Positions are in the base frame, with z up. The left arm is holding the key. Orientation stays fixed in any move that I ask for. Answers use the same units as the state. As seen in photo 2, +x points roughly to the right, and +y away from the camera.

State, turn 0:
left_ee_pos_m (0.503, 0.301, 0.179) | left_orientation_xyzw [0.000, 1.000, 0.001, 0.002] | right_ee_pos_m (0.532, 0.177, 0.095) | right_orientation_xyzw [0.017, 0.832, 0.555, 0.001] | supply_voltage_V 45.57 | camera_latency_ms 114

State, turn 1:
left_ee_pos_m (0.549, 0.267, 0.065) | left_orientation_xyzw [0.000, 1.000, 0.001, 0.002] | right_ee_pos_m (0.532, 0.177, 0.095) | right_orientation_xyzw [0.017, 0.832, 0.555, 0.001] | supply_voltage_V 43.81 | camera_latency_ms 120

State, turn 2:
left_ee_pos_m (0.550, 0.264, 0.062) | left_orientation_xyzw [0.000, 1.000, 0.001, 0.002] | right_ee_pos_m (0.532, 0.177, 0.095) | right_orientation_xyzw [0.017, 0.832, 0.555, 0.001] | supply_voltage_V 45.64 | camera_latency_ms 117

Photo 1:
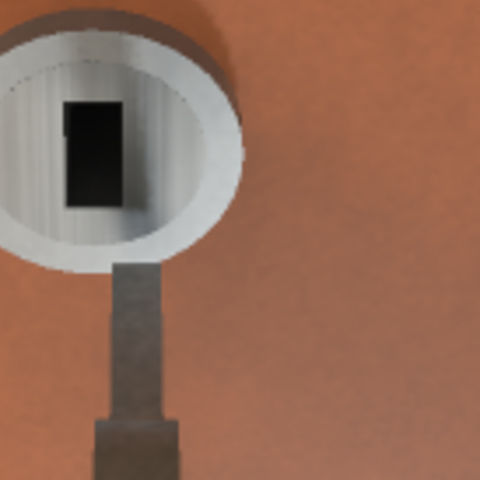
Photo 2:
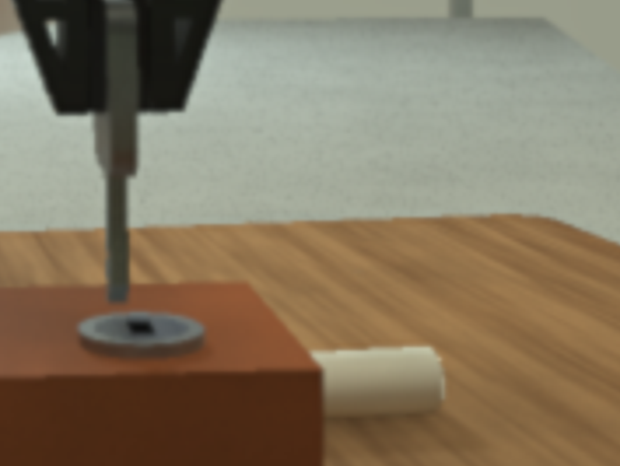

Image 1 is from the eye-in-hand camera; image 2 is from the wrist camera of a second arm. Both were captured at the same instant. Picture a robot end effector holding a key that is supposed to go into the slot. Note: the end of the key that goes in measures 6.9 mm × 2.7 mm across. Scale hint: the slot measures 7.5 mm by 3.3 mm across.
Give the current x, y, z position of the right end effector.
(0.532, 0.177, 0.095)
